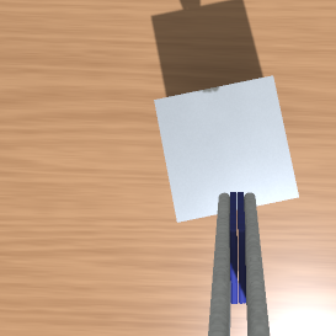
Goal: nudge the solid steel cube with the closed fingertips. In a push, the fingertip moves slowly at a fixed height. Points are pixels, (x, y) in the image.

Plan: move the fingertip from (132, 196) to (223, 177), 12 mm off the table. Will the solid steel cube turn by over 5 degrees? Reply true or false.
true
